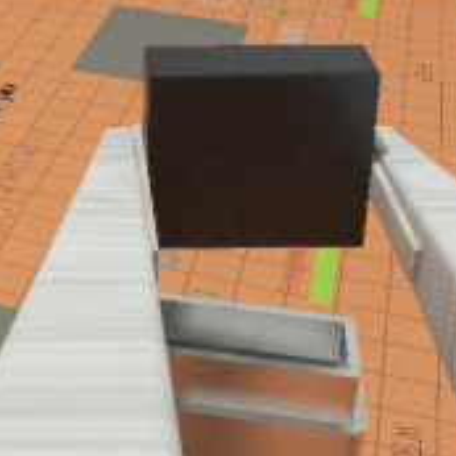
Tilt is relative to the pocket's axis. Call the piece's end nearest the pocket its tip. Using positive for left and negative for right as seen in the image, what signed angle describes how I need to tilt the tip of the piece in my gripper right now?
3.5°
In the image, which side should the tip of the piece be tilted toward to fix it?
Left
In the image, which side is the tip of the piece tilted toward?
Right
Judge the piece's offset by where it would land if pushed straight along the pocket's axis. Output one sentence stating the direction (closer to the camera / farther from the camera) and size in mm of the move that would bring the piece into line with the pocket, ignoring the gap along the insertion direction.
Move it 7.4 mm closer to the camera.
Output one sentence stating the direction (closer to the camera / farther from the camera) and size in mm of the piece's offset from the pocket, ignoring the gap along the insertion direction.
The piece is 7.4 mm farther from the camera.
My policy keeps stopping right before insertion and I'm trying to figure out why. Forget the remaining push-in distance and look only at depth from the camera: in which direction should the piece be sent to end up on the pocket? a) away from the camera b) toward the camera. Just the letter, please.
b
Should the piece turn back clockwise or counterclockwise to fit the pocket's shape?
clockwise
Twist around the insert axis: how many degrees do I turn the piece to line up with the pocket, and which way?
8.5°, clockwise
